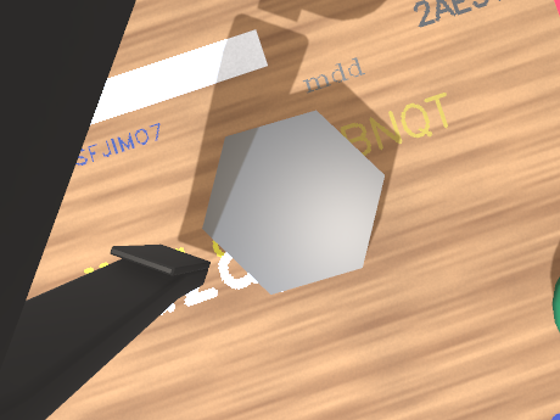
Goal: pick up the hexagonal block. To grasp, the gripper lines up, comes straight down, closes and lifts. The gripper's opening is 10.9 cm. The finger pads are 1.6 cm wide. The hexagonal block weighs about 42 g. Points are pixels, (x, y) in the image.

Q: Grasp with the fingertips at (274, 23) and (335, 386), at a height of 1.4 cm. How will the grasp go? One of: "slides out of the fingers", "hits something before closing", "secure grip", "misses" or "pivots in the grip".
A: secure grip
